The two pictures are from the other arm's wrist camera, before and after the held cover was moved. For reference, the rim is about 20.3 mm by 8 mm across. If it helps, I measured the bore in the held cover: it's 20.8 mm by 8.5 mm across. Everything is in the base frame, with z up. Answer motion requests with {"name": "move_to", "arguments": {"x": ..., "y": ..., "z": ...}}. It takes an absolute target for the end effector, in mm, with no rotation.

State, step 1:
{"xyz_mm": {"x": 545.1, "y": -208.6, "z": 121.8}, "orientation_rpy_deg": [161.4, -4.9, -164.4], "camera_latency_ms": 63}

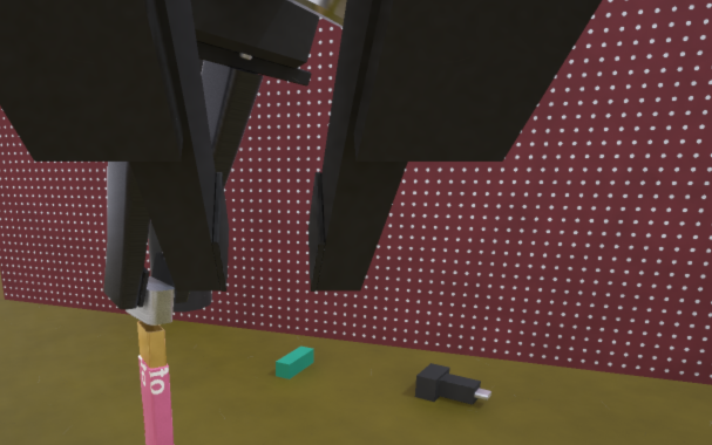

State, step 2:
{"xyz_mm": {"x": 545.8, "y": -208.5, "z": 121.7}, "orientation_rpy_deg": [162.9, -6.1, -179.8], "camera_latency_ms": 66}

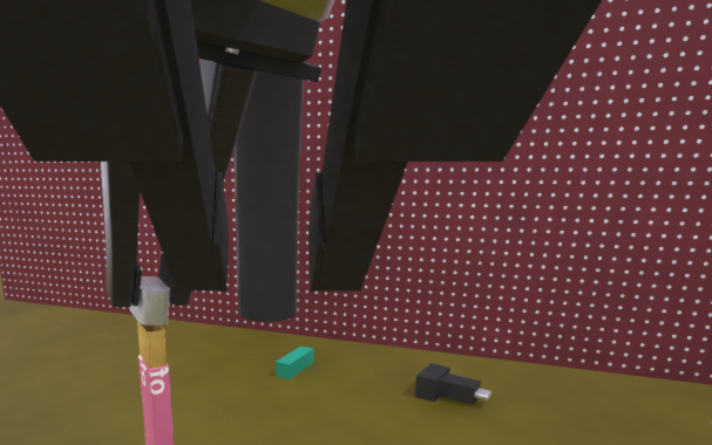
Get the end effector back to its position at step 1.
{"name": "move_to", "arguments": {"x": 545.1, "y": -208.6, "z": 121.8}}

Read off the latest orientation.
[162.9, -6.1, -179.8]
